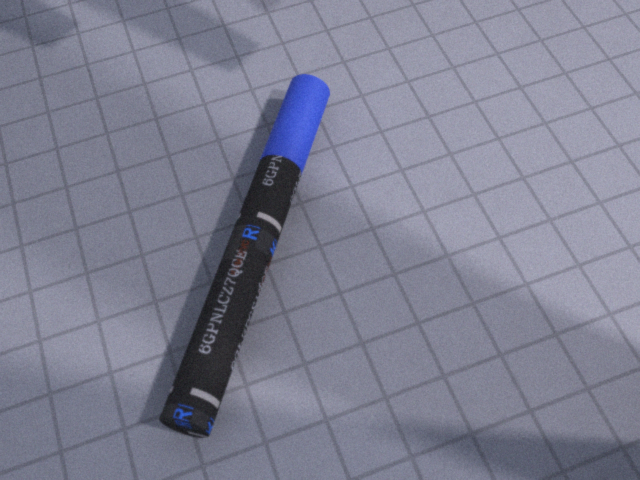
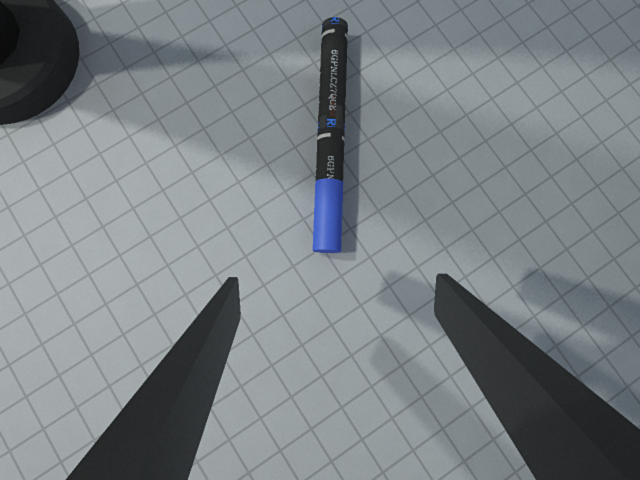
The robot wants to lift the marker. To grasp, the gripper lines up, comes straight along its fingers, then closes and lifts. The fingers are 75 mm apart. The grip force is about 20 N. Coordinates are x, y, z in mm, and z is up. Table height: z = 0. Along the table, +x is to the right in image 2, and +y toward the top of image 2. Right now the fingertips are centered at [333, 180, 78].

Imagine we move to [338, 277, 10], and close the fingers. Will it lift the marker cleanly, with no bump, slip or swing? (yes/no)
yes

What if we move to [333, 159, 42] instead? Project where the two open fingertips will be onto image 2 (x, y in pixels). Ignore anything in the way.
[252, 343] and [413, 339]

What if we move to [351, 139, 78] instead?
[285, 407] and [487, 402]

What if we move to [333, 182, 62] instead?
[245, 291] and [422, 288]

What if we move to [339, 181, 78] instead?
[254, 294] and [449, 290]
